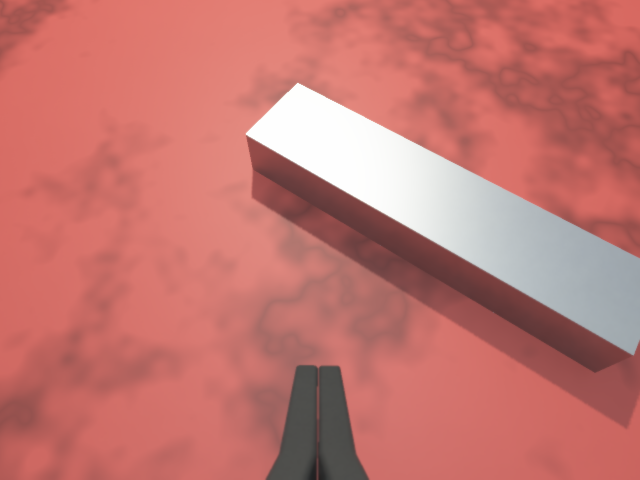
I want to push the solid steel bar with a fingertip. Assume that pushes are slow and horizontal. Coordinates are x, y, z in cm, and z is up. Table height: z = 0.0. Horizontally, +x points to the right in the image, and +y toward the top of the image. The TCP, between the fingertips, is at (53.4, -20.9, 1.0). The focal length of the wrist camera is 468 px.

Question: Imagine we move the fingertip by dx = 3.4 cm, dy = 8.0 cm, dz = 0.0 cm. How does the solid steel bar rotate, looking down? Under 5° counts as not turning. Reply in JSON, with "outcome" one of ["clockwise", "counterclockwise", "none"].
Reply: {"outcome": "clockwise"}

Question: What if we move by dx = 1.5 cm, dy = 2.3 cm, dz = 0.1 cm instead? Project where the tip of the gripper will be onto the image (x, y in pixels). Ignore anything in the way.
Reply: (373, 296)

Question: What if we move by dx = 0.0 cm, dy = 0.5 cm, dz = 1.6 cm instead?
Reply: (318, 346)

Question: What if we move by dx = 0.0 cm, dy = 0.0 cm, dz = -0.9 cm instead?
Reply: (318, 387)

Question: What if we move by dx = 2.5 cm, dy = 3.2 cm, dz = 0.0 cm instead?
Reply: (403, 269)

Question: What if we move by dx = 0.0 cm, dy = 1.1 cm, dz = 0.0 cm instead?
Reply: (318, 341)
